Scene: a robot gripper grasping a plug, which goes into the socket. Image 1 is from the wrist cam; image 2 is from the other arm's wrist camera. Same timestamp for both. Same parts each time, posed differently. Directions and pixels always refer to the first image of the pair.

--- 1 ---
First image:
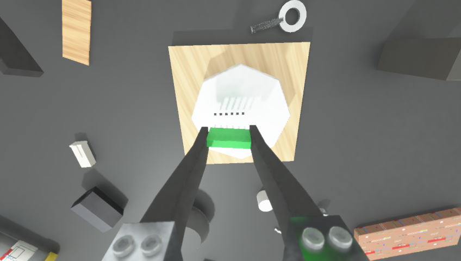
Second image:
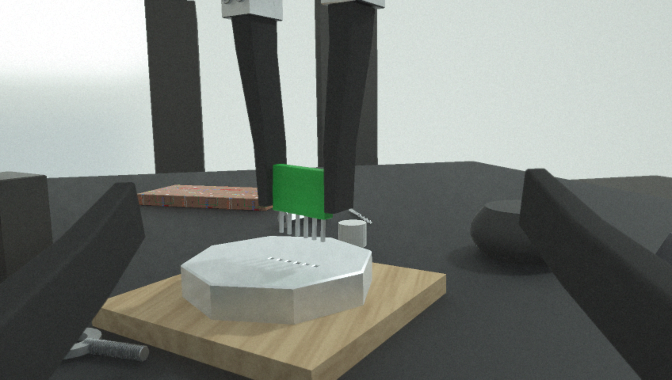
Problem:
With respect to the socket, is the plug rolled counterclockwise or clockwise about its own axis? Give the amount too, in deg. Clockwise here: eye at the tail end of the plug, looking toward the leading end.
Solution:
clockwise, 4°

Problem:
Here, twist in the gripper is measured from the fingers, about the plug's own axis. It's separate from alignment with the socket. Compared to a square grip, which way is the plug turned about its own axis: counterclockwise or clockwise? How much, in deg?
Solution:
clockwise, 4°

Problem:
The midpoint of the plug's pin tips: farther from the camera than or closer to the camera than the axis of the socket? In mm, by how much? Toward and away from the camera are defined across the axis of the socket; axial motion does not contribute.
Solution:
farther, 7.5 mm

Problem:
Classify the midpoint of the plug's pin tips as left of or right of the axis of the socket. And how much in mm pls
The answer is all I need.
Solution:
right, 0.2 mm
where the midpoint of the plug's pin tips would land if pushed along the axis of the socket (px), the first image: x=229, y=121

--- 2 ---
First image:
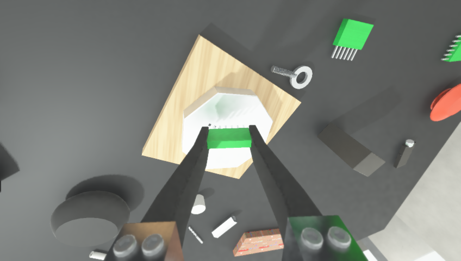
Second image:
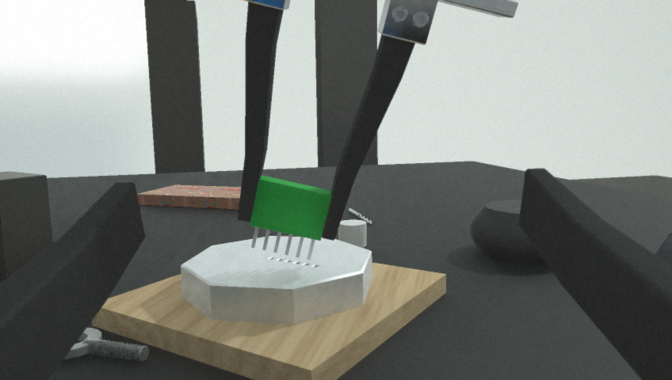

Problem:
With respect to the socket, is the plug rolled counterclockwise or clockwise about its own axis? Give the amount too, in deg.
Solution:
counterclockwise, 34°

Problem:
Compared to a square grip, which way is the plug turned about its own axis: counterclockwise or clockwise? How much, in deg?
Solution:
0°

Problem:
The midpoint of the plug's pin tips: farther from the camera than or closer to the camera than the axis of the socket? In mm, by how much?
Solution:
closer, 5.3 mm

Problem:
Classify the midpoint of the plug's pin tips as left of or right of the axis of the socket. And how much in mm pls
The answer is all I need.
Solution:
right, 7.0 mm
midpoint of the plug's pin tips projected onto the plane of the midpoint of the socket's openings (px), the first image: x=226, y=122

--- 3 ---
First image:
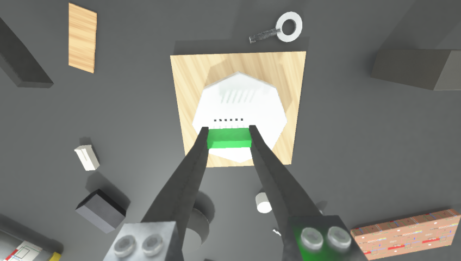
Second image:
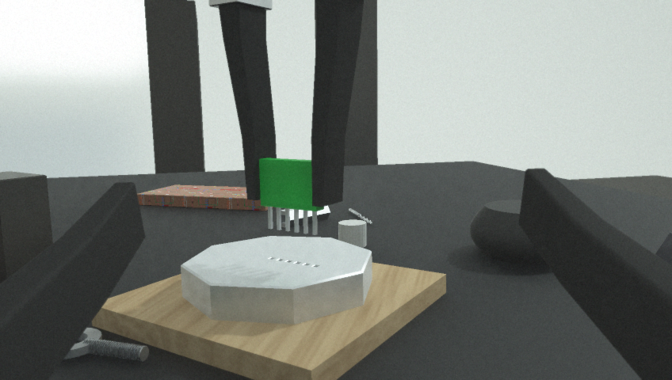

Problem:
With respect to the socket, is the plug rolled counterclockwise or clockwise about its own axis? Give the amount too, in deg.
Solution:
0°

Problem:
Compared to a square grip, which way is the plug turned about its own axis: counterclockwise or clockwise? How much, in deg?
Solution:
0°

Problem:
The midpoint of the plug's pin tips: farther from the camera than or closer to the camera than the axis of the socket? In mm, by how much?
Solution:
0.0 mm

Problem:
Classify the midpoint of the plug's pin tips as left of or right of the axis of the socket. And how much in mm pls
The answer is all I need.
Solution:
0.0 mm
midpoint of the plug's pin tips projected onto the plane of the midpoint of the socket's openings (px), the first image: x=228, y=120

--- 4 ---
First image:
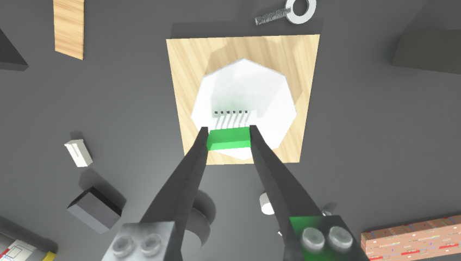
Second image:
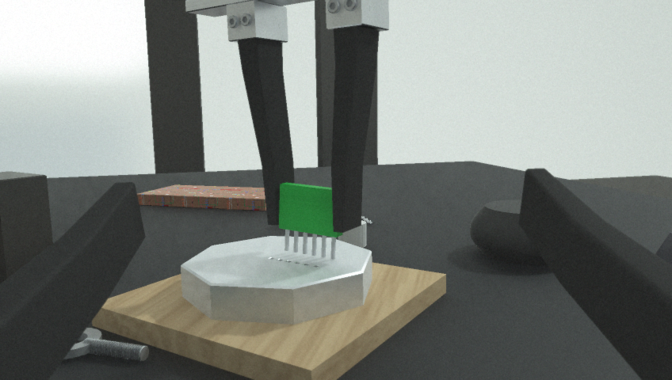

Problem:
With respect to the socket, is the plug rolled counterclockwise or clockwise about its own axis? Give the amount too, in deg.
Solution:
counterclockwise, 6°

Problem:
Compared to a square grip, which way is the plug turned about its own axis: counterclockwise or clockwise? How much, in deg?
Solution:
counterclockwise, 6°

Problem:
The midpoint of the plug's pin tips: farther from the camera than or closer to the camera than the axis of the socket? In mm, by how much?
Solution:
farther, 11.7 mm

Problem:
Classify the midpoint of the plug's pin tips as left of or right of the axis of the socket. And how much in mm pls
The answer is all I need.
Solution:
left, 0.8 mm
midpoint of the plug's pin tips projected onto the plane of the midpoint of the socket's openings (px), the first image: x=230, y=125
